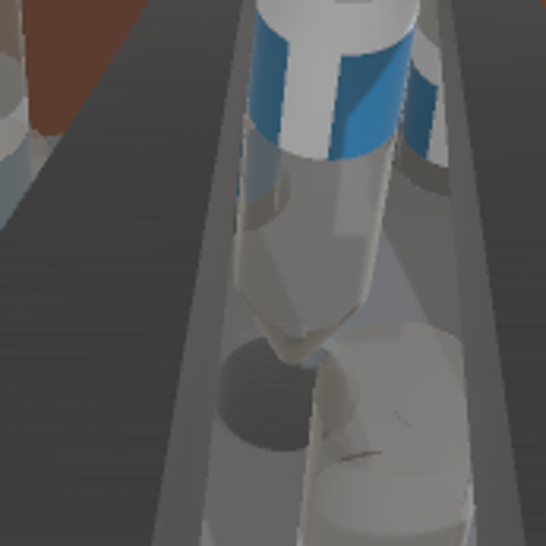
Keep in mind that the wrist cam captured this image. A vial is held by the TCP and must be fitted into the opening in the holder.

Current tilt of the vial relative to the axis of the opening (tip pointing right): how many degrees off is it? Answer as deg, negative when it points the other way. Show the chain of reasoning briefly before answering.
Tip at (292, 350)
50 mm back along its center line: (324, 96)
If it were straight, that would be at (316, 95)
The difference has a component of 8.7 px right
At about 8.21 px/mm, that's 8.7 / 8.21 = 1.1 mm
Its tail end leans asin(1.1 / 50) = 1° that way, so its tip points left
So: -1
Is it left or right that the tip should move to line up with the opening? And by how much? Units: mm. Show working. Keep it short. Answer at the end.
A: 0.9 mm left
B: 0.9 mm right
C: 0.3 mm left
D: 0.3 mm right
Tip at (292, 350), opening at (282, 385)
Gap along the axis ≈ 8.3 mm
Pushed straight in, it lands at (289, 386)
Its miss has a component of 6.5 px right
Scale that way ≈ 6.87 px/mm
Offset = 6.5 / 6.87 = 0.9 mm
So: A
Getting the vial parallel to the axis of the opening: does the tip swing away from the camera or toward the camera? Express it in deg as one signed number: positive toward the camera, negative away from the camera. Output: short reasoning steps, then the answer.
If it were straight, the vial would be seen about 37° from end-on
It's seen about 37° from end-on
Its tail end leans 37 - 37 = 0°
So: 0
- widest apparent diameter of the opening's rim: 136 px
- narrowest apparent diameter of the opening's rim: 116 px
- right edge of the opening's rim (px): (350, 391)
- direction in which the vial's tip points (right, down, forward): [-0.09, 0.79, 0.60]
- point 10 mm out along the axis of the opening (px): (286, 342)
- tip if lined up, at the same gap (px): (285, 350)
